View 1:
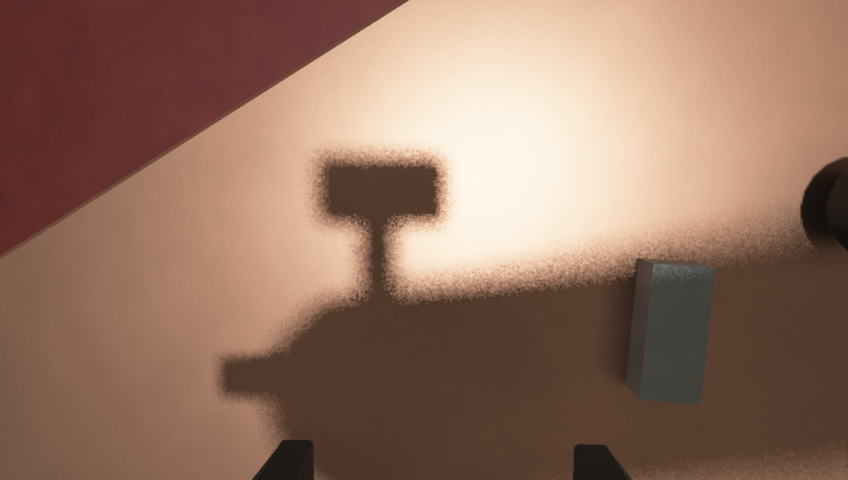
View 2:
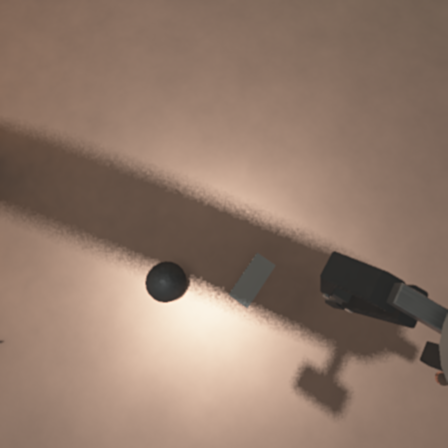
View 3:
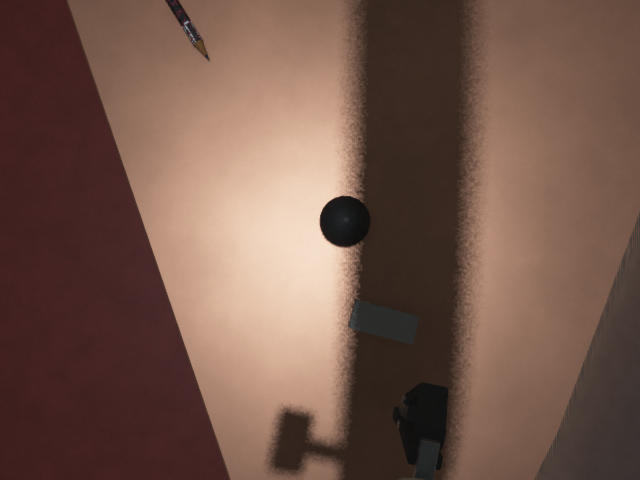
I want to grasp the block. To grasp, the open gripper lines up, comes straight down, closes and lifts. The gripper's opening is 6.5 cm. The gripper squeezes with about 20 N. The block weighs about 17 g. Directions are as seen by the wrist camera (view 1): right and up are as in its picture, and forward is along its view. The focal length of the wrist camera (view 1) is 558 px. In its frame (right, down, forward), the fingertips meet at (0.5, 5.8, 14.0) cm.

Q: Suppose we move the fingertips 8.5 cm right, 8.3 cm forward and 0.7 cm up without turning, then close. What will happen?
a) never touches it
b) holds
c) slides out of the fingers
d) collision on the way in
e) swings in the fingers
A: b
